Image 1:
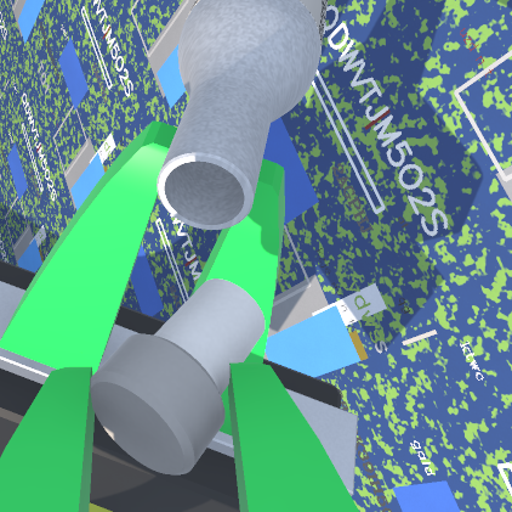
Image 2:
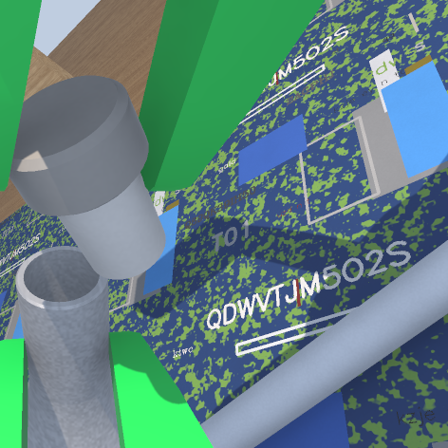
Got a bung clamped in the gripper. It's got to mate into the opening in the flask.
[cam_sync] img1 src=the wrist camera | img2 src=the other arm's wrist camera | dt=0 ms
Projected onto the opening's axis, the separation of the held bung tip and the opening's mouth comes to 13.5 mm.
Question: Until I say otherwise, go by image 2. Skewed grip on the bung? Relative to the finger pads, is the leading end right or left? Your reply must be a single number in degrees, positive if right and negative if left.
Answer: 37
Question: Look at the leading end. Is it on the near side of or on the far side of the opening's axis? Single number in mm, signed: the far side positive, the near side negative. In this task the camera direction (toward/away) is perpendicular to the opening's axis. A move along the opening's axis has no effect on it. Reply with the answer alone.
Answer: -9.1
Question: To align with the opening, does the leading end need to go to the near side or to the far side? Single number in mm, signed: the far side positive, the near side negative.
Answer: 9.1
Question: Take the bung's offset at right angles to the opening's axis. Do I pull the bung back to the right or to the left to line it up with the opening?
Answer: left
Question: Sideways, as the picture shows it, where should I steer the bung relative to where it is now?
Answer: Further left
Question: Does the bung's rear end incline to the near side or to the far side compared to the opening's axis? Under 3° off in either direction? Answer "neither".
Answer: Near side
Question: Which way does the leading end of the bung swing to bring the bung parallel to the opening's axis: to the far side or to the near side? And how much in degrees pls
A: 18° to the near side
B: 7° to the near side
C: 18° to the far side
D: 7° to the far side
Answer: B
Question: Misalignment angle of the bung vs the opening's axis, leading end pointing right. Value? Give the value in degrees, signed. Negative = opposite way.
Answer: 20
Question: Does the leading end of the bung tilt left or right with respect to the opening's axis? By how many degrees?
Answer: 20° right
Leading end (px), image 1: [231, 309]
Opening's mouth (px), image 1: [203, 194]
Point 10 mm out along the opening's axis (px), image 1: [191, 233]
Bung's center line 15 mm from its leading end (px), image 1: [180, 373]
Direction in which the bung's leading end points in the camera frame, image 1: [0.59, -0.48, 0.65]
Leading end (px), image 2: [126, 246]
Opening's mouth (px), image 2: [61, 274]
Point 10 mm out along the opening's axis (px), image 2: [57, 230]
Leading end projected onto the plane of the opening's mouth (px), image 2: [126, 309]
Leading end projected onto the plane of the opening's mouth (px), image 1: [243, 252]
